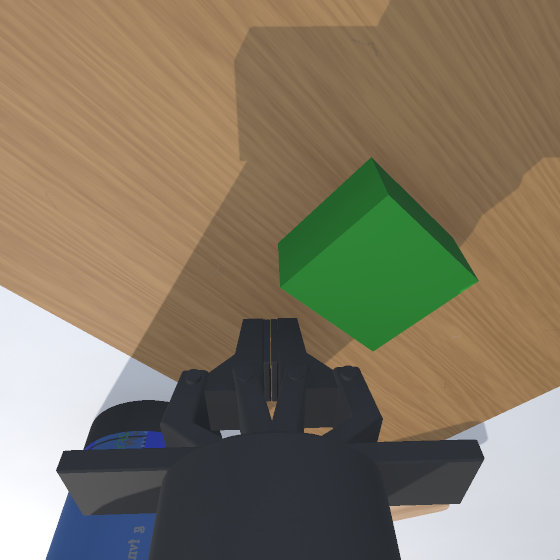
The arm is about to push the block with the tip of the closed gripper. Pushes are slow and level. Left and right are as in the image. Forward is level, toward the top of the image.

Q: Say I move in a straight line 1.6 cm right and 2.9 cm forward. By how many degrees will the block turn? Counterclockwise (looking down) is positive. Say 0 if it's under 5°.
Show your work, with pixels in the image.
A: The push goes from [270, 338] to [320, 271].
In the image, it goes mostly up.
The center of mass is at [372, 260].
The push's line passes left of the center of mass.
Pushing up, left of the center of mass, turns it clockwise.
Answer: -18
